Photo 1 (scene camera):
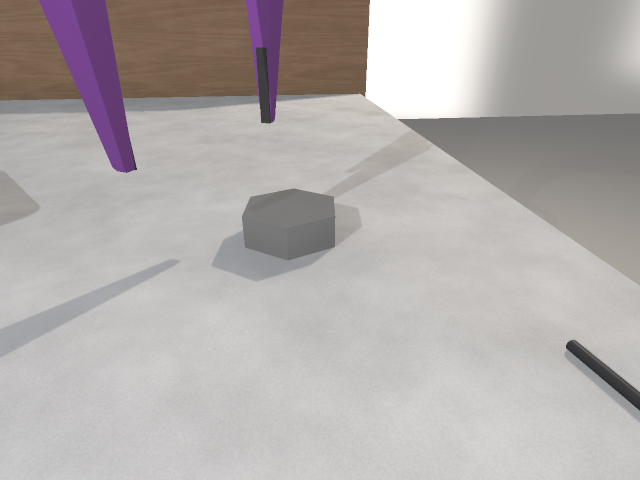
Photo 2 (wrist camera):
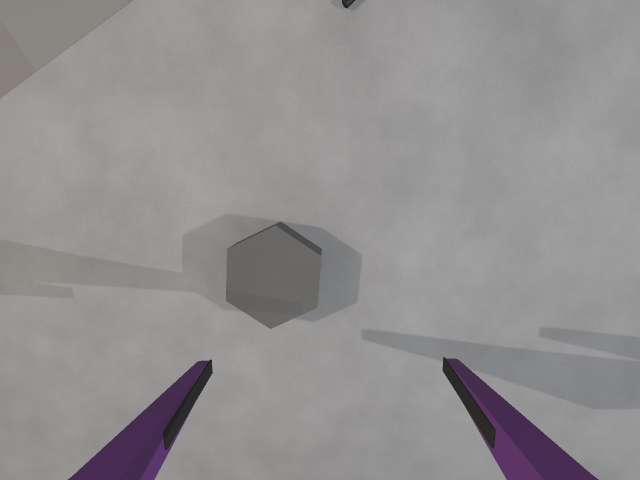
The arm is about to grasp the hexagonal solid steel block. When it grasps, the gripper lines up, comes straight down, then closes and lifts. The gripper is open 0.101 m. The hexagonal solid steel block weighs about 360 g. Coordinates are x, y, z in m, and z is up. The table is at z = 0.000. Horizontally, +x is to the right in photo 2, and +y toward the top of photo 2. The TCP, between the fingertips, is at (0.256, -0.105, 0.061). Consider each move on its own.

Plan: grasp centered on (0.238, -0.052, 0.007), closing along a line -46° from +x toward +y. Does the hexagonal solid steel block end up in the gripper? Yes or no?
No

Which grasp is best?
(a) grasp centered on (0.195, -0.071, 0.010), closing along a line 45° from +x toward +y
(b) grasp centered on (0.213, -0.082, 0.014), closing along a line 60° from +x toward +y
(b)

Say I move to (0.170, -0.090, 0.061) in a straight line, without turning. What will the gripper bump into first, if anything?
Nothing

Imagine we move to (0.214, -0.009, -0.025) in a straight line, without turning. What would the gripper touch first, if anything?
The table

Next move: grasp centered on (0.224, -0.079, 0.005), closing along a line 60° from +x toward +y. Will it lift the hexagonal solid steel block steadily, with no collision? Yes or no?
Yes

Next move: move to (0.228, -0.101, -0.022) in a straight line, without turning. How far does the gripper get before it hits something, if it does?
About 0.066 m

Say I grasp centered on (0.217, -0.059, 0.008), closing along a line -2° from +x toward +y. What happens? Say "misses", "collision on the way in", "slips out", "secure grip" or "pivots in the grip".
slips out

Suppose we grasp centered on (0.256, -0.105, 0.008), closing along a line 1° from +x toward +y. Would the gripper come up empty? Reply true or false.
true

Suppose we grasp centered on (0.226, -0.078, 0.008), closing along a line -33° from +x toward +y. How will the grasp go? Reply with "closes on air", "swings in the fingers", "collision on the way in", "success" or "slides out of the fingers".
success
